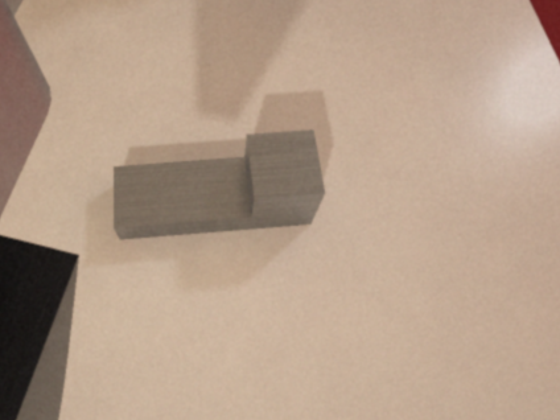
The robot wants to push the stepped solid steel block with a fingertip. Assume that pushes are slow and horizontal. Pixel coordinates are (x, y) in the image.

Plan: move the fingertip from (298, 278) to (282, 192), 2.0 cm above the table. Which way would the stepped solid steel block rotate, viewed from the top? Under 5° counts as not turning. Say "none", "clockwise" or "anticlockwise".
anticlockwise
